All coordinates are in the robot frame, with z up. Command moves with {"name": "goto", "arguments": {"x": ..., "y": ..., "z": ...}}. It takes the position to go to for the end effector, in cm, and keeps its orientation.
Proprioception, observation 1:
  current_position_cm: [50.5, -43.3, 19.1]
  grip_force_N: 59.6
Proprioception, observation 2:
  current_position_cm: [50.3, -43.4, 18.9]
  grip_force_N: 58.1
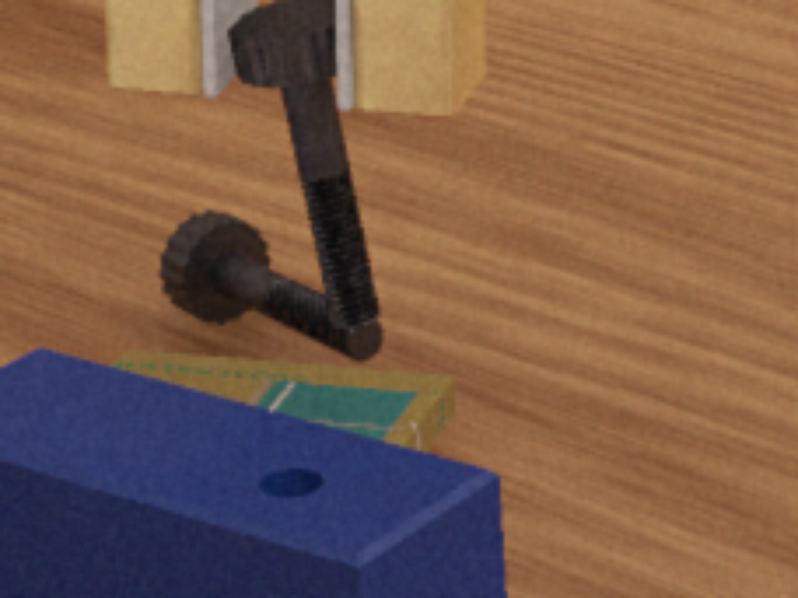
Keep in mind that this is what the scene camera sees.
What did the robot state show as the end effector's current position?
[50.3, -43.4, 18.9]
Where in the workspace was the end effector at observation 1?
[50.5, -43.3, 19.1]
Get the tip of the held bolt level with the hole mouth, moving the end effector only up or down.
{"name": "goto", "arguments": {"x": 50.3, "y": -43.4, "z": 18.7}}
